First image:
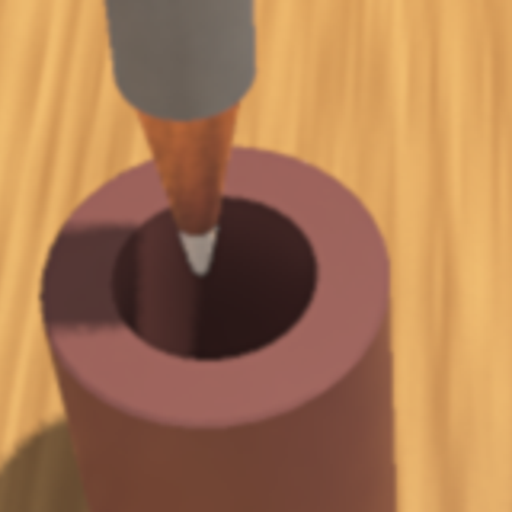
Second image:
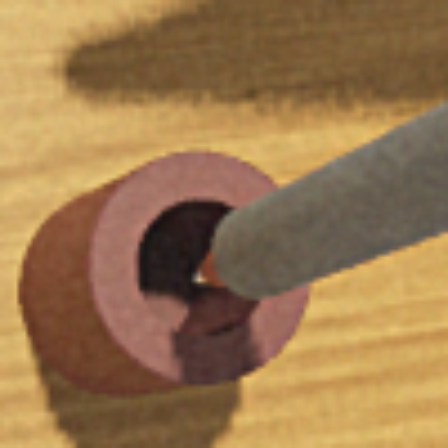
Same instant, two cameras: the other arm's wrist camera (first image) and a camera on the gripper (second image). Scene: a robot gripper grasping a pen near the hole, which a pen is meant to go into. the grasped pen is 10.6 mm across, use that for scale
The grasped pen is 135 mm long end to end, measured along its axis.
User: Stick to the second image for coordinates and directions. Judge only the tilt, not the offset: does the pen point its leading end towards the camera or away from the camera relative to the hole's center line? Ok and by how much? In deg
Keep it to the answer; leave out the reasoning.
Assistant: 1° away
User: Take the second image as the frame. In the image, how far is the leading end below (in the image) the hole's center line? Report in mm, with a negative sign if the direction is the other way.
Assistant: 1.1
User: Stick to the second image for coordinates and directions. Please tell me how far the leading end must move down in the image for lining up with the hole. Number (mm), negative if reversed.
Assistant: -1.1
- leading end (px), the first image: [200, 268]
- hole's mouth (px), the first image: [214, 276]
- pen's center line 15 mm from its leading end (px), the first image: [190, 145]
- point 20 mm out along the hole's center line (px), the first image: [192, 113]
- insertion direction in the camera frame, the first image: [0.03, 0.63, 0.77]
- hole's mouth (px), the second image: [202, 267]
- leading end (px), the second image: [199, 277]
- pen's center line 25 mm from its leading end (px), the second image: [261, 250]
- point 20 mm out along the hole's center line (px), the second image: [256, 251]
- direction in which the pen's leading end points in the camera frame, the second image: [-0.19, 0.05, 0.98]
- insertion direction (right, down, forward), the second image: [-0.22, 0.01, 0.98]
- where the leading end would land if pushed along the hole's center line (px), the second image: [198, 277]
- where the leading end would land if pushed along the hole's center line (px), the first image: [200, 269]
